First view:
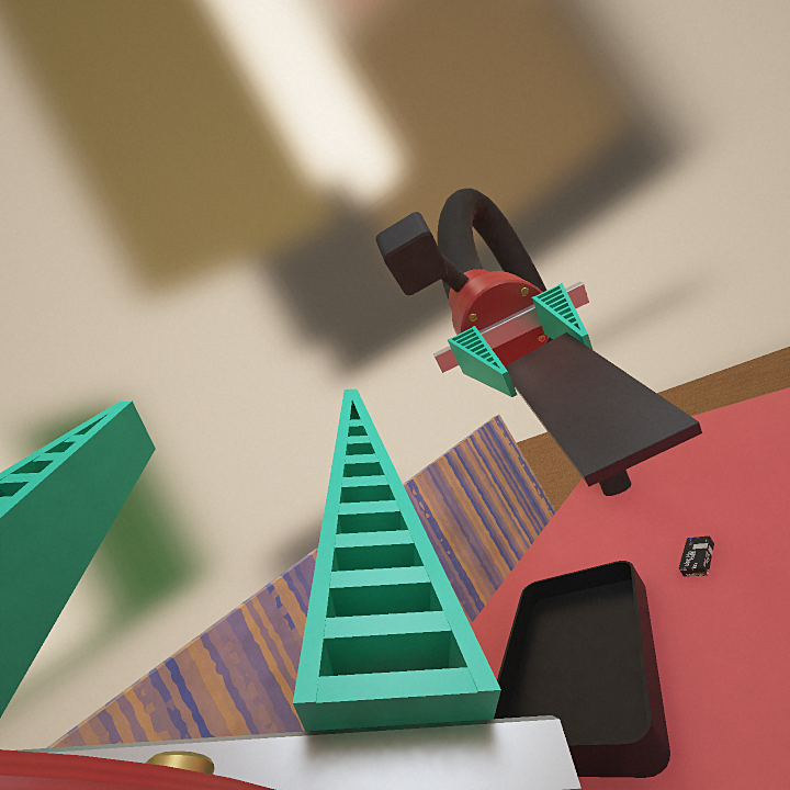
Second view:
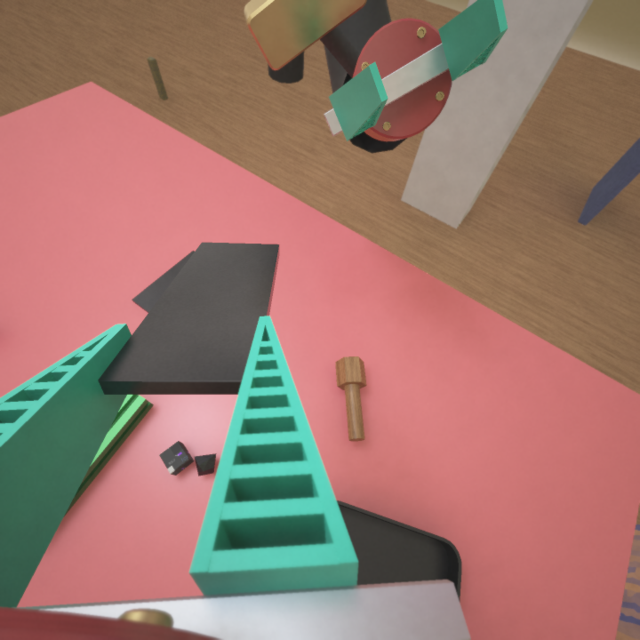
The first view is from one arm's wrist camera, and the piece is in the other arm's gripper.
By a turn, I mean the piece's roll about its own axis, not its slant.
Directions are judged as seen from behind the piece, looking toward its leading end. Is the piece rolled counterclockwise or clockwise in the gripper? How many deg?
clockwise, 5°

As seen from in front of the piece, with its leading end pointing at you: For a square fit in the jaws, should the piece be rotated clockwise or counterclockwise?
clockwise

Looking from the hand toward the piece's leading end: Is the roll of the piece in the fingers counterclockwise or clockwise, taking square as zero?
clockwise

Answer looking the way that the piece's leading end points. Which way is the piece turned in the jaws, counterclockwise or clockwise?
clockwise
